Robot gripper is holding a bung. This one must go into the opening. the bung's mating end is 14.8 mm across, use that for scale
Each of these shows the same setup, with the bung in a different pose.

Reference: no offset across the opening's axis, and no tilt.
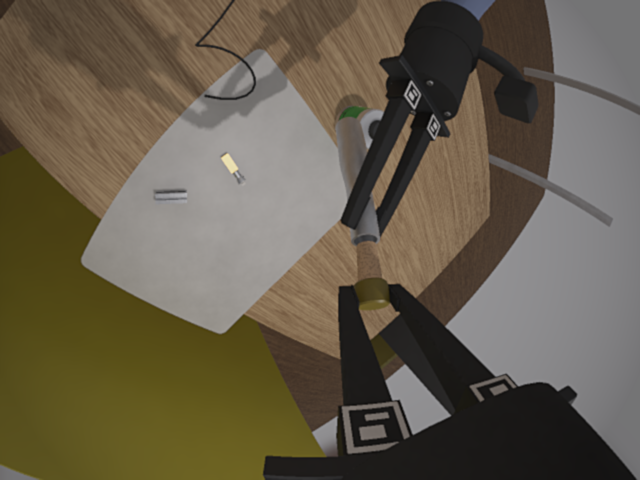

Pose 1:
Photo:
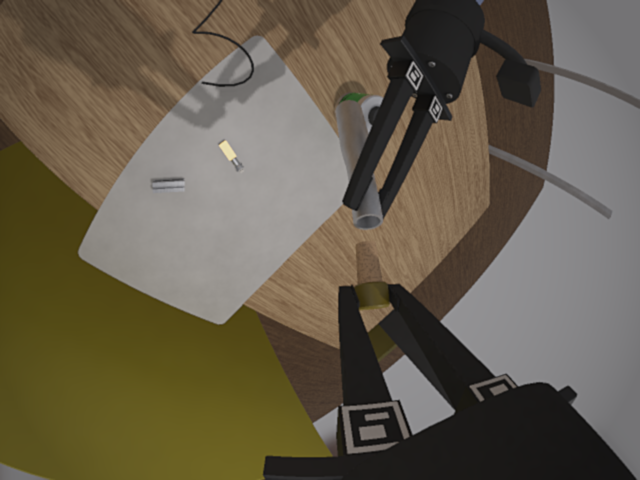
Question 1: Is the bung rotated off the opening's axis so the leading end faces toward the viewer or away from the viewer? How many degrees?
8 degrees toward
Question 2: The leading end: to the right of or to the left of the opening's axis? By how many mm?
3.5 mm left
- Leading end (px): (365, 244)
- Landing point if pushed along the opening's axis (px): (363, 226)
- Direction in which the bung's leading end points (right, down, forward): [-0.06, -0.94, 0.34]

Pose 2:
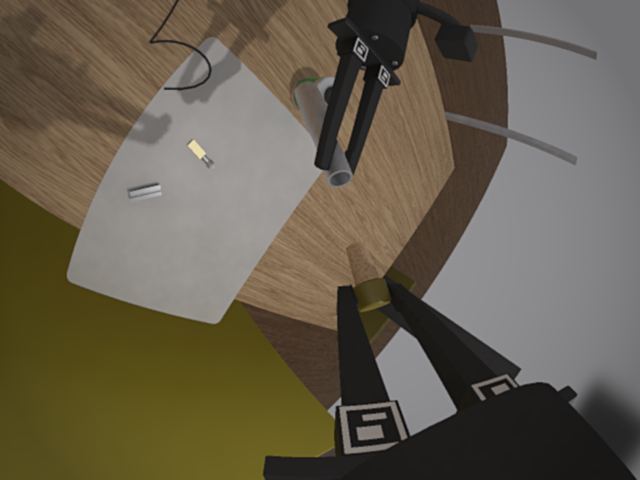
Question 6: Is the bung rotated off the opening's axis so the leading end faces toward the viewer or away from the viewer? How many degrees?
0 degrees
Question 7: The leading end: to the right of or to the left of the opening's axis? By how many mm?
4.5 mm left
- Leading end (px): (355, 246)
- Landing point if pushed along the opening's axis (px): (335, 184)
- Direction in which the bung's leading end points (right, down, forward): [-0.25, -0.88, 0.42]

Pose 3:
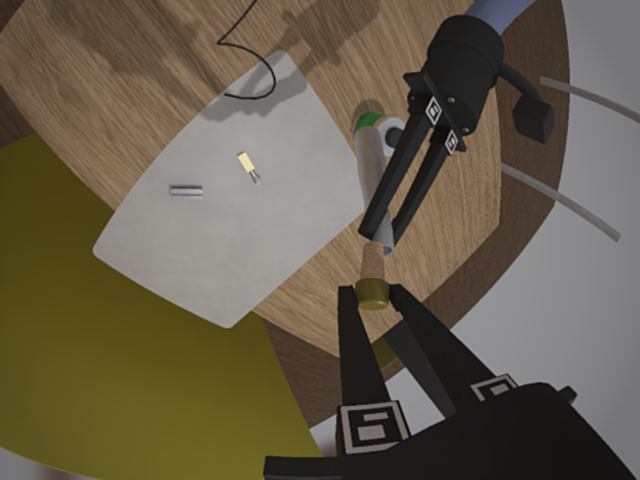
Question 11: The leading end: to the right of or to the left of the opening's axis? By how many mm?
4.5 mm left
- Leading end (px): (373, 246)
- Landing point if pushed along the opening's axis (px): (373, 245)
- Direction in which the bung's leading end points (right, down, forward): [0.12, -0.87, 0.47]

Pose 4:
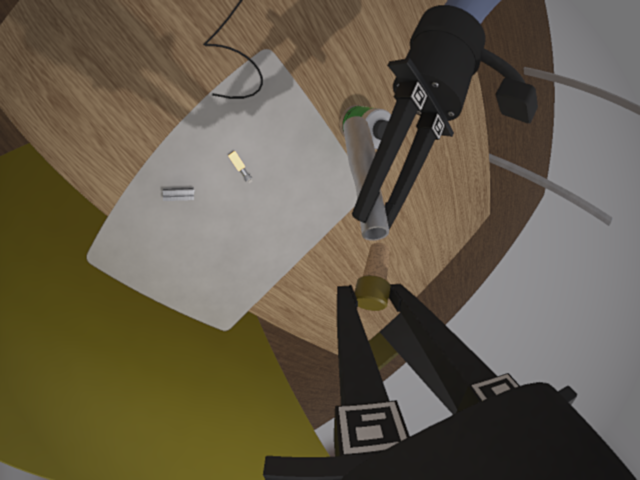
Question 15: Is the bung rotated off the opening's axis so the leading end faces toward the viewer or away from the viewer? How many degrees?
9 degrees away
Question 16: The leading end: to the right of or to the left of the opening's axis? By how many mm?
1.5 mm right
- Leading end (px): (379, 248)
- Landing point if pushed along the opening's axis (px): (377, 232)
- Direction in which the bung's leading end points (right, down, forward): [0.27, -0.80, 0.54]

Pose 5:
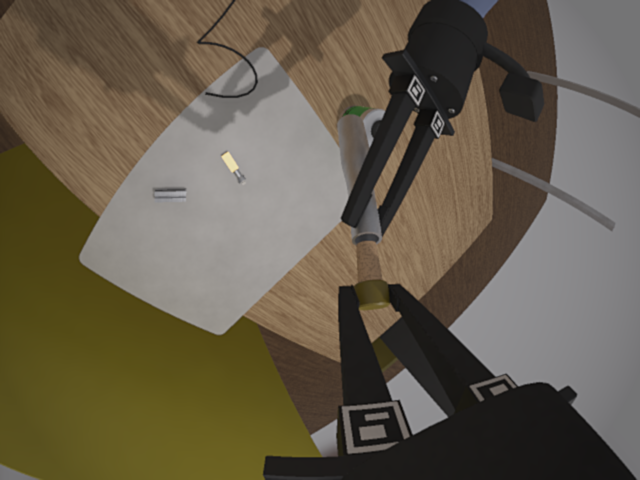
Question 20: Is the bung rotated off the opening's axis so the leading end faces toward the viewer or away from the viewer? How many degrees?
6 degrees toward
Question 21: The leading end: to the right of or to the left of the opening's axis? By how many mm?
0.8 mm left
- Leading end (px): (366, 245)
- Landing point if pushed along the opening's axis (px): (366, 242)
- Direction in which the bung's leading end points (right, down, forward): [-0.04, -0.91, 0.41]

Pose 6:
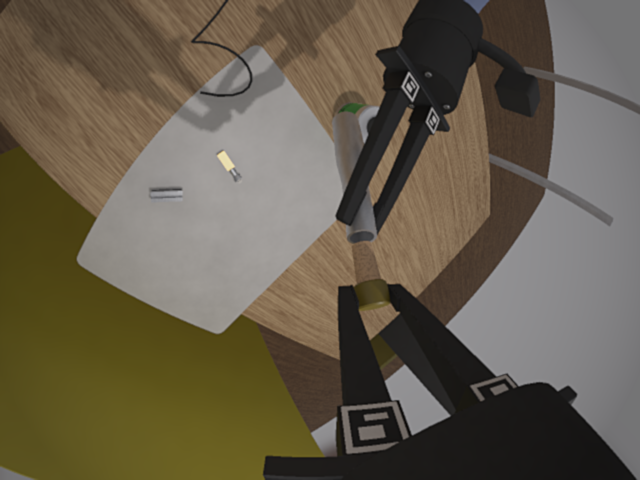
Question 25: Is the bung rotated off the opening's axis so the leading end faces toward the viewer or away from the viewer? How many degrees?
6 degrees toward
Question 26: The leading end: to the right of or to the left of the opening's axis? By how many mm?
0.9 mm left
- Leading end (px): (361, 245)
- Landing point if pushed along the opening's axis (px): (361, 241)
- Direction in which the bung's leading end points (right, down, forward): [-0.13, -0.90, 0.41]

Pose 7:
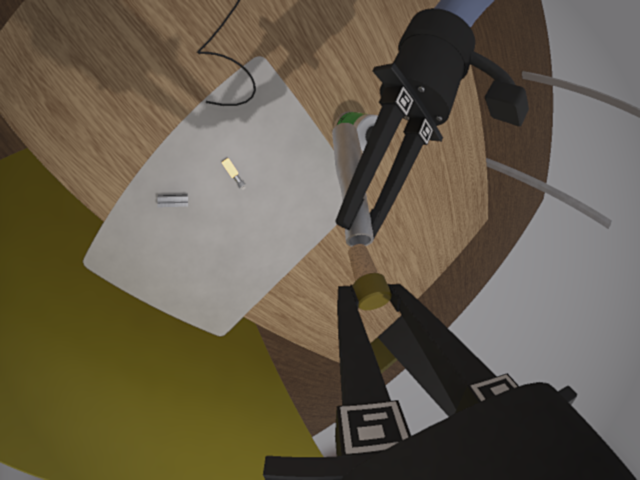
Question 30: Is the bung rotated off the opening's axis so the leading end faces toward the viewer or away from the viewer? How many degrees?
10 degrees away
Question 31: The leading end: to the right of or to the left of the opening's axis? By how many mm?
2.3 mm left
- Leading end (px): (357, 250)
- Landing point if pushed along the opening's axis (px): (356, 240)
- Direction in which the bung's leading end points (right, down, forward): [-0.17, -0.72, 0.67]
